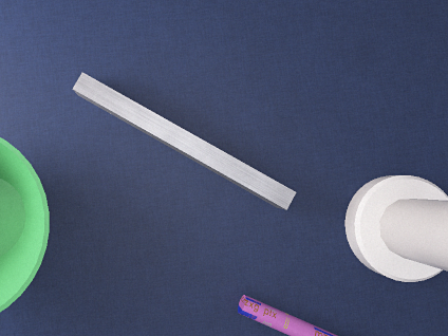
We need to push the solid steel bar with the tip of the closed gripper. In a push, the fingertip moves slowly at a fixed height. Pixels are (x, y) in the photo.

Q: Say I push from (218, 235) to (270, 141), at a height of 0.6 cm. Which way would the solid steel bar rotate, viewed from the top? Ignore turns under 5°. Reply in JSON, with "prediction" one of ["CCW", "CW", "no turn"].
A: {"prediction": "CCW"}

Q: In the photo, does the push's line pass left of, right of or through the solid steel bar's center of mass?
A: Right of it

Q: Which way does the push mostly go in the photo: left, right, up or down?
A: up
